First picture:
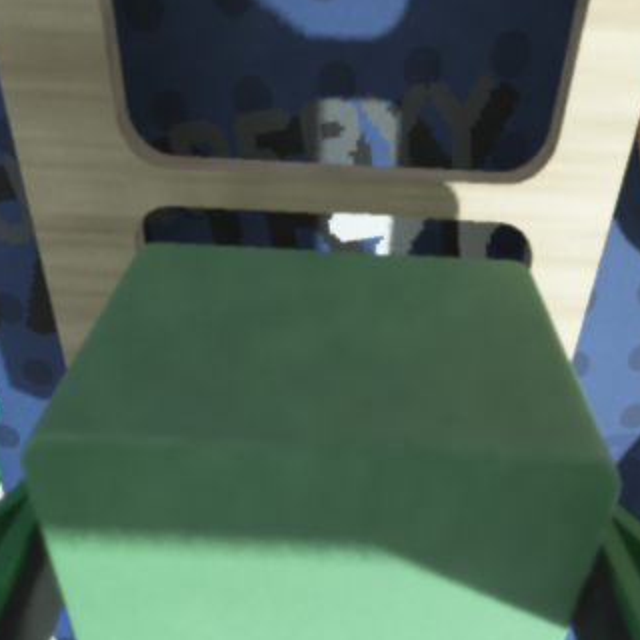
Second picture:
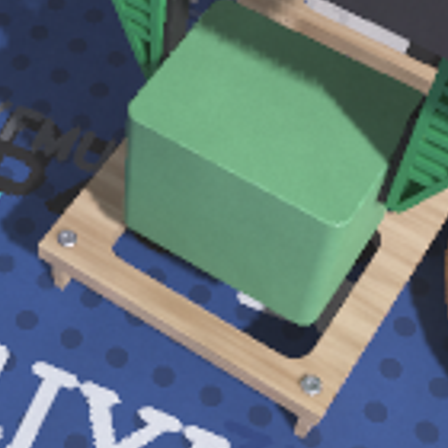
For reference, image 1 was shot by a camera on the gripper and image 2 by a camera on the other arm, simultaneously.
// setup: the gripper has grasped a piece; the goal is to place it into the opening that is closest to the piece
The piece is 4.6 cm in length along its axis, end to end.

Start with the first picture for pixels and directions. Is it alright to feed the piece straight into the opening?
Yes. It's lined up and straight, so guide it straight in.

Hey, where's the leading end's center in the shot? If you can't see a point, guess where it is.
(330, 392)

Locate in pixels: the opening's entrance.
(330, 364)

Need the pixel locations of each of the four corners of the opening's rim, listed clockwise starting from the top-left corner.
(128, 203), (541, 223), (484, 485), (167, 472)

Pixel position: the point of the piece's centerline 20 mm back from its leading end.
(325, 469)

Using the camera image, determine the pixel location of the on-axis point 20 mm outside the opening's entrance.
(328, 431)

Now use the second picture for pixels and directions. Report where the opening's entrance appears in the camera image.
(245, 240)

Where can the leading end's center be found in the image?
(253, 214)

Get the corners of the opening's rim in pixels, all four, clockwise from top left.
(195, 128), (389, 232), (302, 367), (101, 248)

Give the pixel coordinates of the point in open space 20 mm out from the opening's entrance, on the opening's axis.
(255, 199)

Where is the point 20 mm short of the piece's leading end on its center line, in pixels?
(262, 170)

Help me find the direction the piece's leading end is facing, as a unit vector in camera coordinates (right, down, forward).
[0.04, 0.54, 0.84]

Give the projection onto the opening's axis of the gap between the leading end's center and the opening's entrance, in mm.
11.2

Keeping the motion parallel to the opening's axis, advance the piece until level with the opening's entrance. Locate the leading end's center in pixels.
(248, 237)

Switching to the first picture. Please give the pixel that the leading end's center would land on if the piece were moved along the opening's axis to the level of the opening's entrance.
(331, 357)
